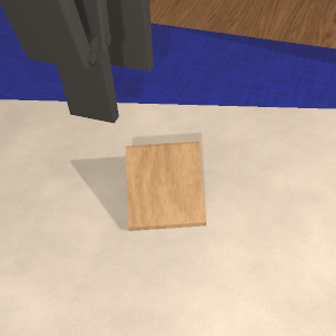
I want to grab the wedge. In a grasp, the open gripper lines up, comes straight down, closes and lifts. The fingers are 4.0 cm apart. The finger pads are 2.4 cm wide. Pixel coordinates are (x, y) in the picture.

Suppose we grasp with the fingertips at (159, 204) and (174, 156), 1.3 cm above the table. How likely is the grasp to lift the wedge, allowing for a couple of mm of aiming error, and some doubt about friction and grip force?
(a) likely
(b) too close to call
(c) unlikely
c
